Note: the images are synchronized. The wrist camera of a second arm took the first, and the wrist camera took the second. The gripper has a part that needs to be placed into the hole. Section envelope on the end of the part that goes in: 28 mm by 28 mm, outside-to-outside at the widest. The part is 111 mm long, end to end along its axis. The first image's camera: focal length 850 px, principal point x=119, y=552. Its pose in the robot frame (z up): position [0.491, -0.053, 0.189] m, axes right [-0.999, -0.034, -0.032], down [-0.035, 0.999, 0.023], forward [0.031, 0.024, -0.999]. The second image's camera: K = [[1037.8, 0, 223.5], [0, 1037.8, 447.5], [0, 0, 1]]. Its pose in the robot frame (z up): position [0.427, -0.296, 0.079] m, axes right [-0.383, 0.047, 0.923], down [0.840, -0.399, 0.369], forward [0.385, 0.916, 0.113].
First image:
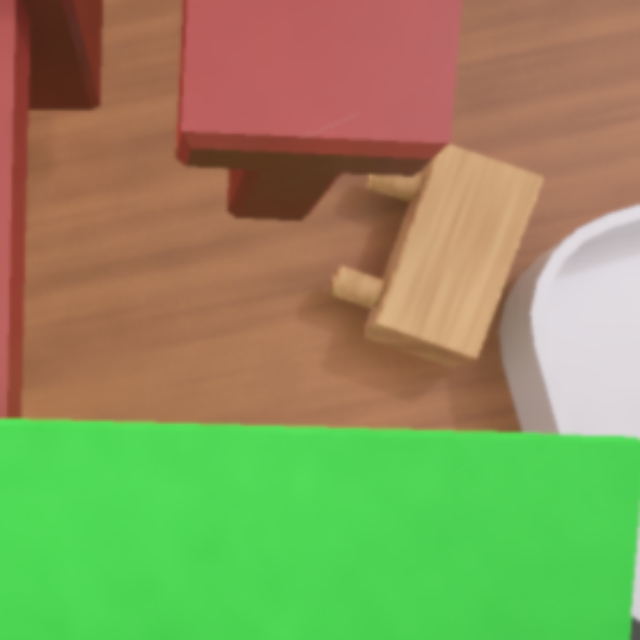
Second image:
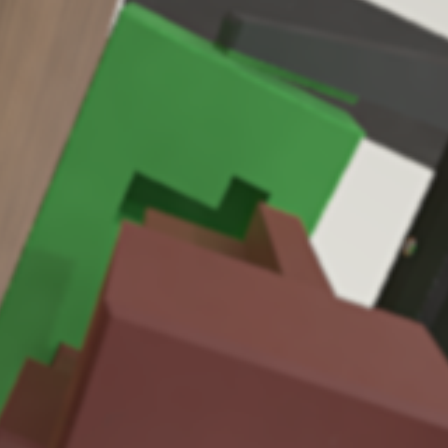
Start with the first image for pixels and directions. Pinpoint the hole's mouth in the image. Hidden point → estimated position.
x=255, y=438
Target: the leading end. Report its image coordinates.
x=287, y=190
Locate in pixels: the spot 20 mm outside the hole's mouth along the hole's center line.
x=262, y=279
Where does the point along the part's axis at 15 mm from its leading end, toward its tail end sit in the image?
x=296, y=58
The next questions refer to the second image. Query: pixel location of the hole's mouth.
x=183, y=224
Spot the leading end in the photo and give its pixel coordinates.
x=206, y=258
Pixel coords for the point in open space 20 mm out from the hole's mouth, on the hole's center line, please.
x=181, y=246
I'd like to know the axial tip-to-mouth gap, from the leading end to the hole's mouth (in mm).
29.4 mm
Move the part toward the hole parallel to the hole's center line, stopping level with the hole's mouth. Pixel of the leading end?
x=207, y=224
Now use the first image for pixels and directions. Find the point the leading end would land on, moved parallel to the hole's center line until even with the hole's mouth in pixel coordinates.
x=276, y=437
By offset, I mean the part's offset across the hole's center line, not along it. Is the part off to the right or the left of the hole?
It's off to the right.
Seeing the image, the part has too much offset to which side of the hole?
The right
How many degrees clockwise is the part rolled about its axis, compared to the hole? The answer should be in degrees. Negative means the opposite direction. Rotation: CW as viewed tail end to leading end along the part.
-6
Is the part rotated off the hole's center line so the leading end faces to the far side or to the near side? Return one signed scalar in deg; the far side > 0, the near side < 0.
1
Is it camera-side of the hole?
Yes.
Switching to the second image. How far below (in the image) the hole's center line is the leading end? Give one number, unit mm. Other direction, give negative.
0.0
